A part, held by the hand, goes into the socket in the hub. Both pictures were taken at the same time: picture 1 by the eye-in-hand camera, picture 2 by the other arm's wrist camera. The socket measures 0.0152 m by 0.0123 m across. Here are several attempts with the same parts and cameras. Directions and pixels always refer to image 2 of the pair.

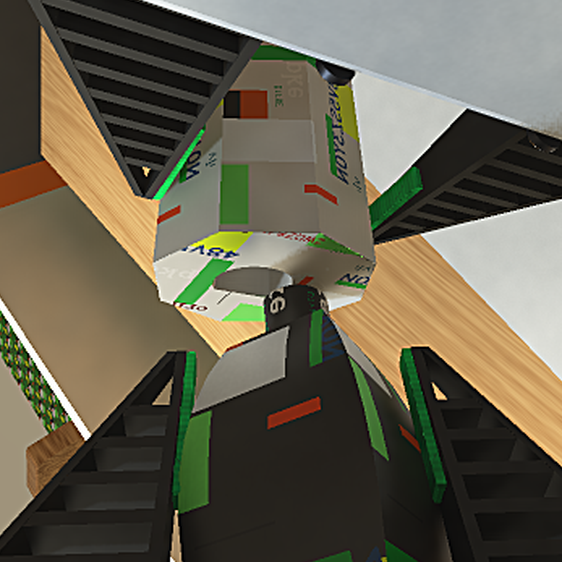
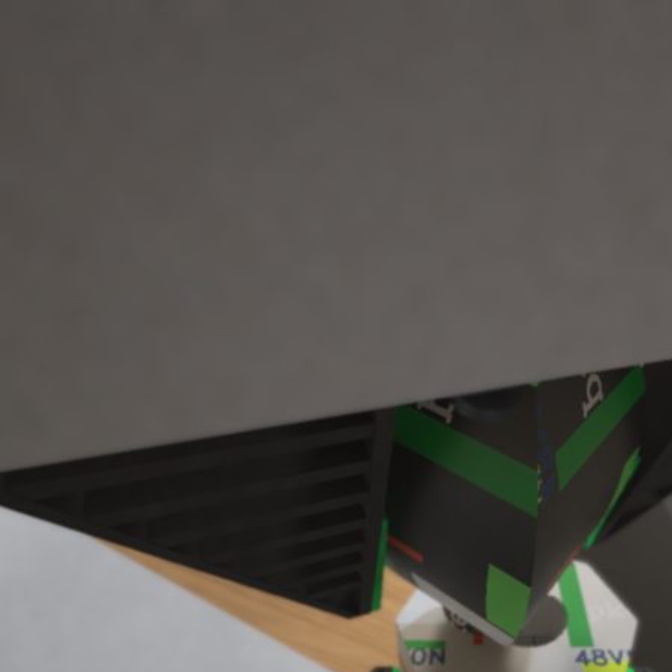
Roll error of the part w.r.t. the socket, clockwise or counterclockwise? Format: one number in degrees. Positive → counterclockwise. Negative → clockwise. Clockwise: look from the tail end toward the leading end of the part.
-35
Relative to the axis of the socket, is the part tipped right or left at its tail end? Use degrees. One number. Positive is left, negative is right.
-3
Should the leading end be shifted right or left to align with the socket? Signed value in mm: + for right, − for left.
8.8
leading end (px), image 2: [477, 602]

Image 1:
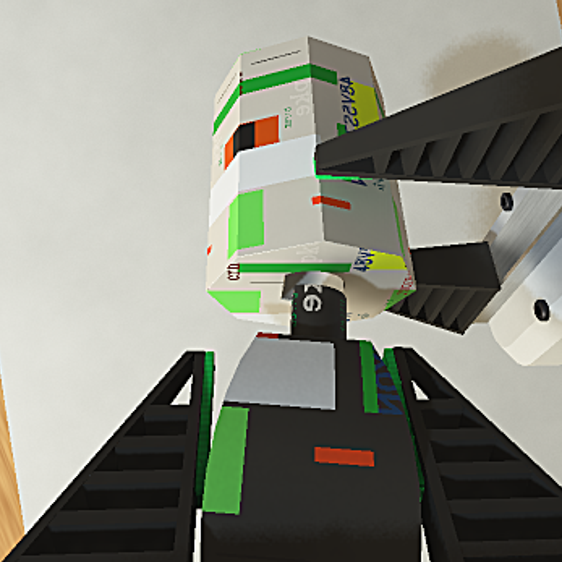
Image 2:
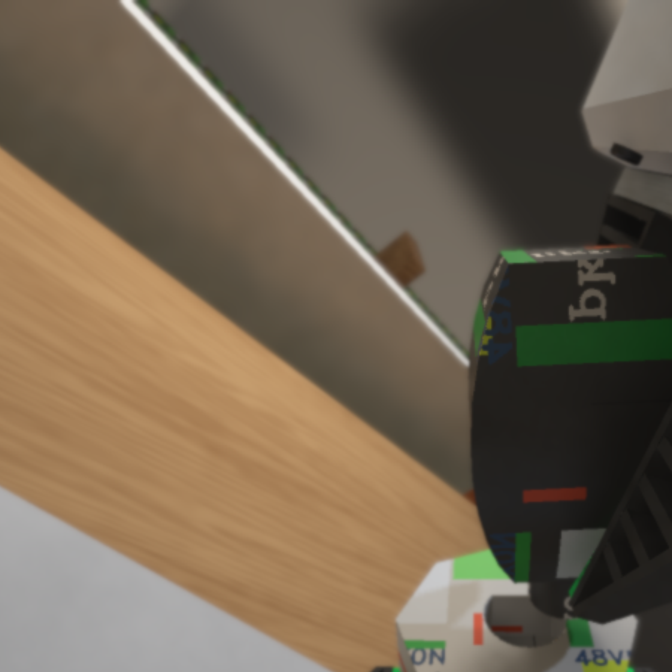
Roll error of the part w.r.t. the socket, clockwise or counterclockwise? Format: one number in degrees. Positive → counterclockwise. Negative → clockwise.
1
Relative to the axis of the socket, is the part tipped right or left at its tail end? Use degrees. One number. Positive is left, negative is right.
4
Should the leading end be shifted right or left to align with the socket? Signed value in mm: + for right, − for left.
-6.8
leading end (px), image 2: [564, 595]

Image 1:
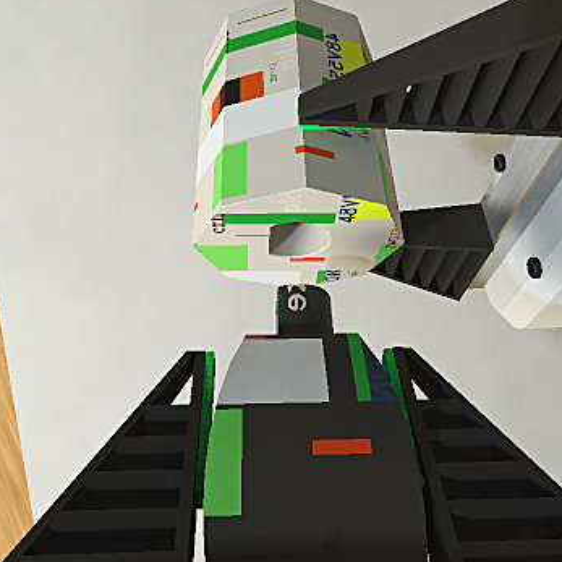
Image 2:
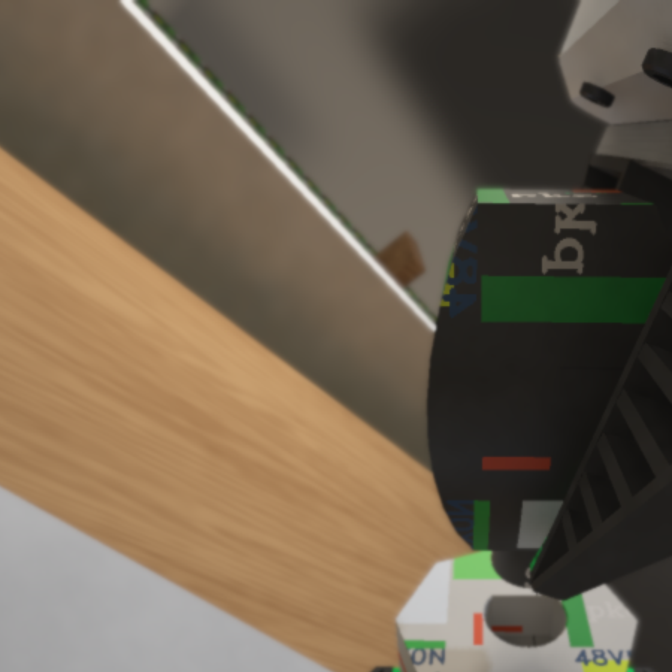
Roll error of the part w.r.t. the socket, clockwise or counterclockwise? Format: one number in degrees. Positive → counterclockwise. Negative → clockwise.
0
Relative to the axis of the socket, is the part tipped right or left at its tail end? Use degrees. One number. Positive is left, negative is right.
0
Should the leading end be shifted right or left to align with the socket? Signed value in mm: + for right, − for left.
0.0
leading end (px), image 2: [528, 563]

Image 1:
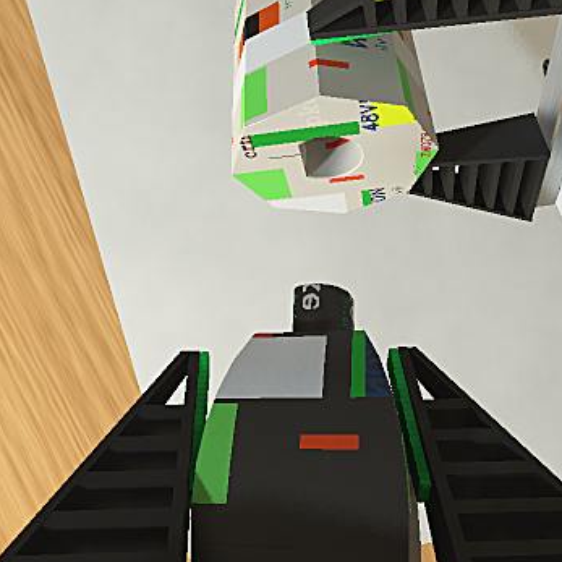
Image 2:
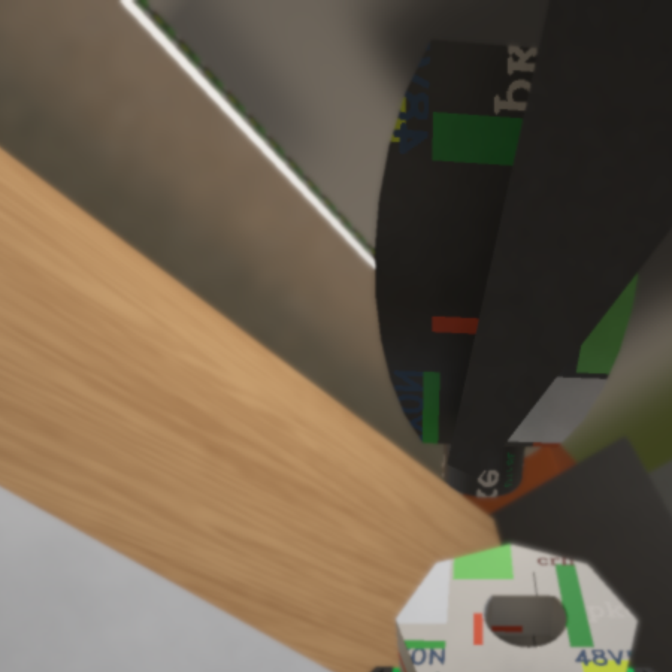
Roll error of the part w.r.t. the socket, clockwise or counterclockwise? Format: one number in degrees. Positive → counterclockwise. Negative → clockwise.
2
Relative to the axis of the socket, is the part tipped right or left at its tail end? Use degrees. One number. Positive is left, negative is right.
-2
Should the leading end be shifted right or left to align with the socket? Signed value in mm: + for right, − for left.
8.6
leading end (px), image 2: [482, 479]
